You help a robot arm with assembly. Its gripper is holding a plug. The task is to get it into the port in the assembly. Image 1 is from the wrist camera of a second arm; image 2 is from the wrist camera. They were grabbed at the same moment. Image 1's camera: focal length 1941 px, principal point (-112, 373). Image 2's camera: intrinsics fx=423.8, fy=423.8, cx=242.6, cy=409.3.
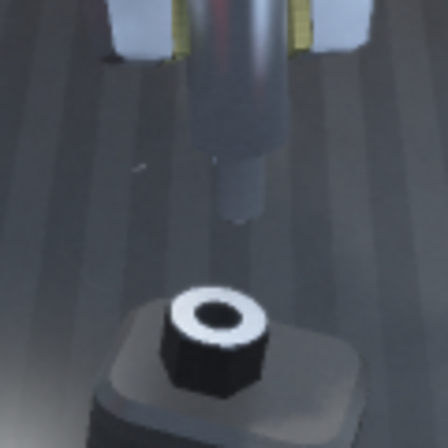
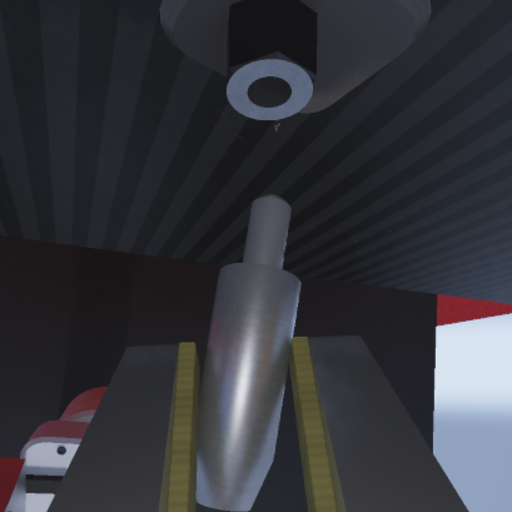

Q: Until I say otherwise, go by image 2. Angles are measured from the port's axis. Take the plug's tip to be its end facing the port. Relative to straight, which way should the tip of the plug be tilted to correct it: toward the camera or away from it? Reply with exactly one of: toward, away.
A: toward

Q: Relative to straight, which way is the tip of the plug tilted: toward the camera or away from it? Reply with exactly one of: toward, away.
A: away

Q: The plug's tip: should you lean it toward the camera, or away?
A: toward

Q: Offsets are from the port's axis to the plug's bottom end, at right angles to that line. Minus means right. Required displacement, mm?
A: 0.6 mm

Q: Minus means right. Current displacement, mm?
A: -0.6 mm

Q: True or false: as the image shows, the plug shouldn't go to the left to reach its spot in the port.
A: False

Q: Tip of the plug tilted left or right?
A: Right

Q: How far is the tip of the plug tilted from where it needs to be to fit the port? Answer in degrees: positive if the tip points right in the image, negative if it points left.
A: +8°
